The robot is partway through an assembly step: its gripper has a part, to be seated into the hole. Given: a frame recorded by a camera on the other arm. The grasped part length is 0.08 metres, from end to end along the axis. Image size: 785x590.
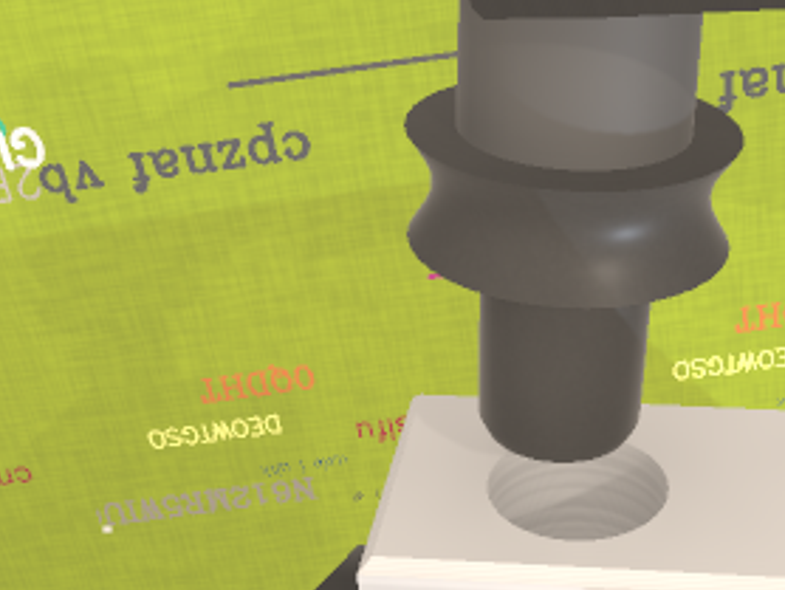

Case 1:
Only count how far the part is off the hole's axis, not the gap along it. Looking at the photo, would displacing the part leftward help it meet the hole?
No
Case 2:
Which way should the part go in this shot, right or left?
It should go right.
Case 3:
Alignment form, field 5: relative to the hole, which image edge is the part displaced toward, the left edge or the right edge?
Left edge
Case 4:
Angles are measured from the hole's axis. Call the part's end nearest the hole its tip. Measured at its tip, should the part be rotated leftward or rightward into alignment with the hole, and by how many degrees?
Rightward, 2.4°
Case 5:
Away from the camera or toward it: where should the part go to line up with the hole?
Toward it
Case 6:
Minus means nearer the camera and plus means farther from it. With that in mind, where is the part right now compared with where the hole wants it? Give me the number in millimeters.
+4.1 mm
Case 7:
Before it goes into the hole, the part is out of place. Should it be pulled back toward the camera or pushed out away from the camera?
Pulled back
